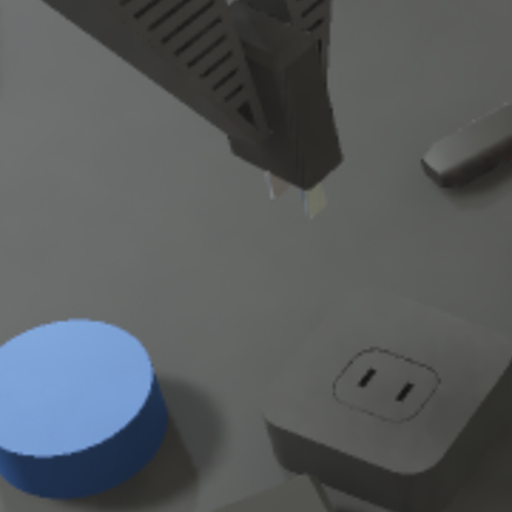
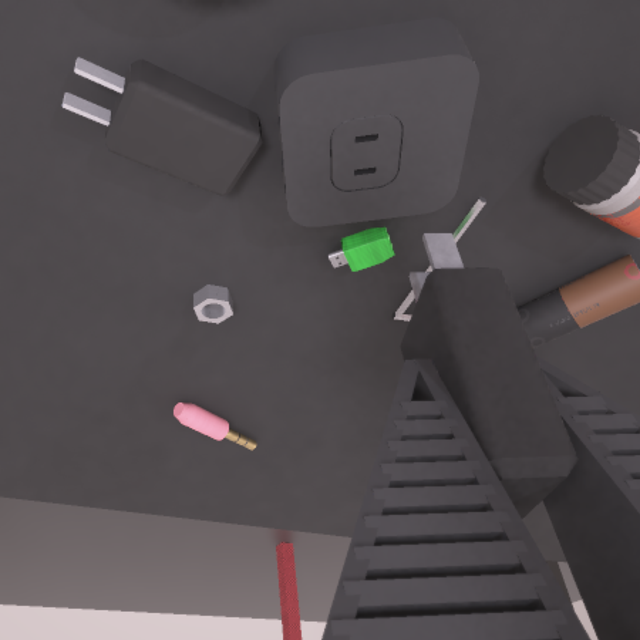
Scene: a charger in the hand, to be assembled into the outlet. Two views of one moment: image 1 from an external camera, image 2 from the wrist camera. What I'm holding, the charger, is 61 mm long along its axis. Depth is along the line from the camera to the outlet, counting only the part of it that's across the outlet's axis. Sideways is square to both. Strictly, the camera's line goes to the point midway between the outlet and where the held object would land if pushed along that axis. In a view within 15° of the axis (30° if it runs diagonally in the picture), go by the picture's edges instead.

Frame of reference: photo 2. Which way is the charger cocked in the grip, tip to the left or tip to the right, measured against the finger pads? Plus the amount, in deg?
0 deg
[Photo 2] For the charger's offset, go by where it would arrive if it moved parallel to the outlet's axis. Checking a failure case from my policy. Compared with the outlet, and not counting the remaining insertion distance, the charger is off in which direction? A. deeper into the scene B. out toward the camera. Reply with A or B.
B
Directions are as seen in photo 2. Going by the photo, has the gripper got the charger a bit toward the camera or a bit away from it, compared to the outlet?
A bit toward the camera, 17.2 mm.
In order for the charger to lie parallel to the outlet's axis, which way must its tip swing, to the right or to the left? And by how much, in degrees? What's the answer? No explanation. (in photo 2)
0 deg
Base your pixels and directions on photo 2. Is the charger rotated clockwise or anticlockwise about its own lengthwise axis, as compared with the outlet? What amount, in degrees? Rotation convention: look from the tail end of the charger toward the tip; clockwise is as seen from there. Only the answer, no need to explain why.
8 deg clockwise
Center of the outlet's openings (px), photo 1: [385, 385]
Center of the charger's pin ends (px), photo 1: [298, 202]
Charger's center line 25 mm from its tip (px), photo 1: [282, 134]
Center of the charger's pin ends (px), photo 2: [429, 254]
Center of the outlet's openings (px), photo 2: [365, 155]
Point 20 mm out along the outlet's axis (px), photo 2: [376, 196]
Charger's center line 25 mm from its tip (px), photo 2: [456, 339]
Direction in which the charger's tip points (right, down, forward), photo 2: [-0.05, -0.80, 0.60]
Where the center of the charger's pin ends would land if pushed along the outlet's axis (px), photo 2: [380, 100]
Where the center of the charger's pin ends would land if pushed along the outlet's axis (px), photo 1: [336, 355]
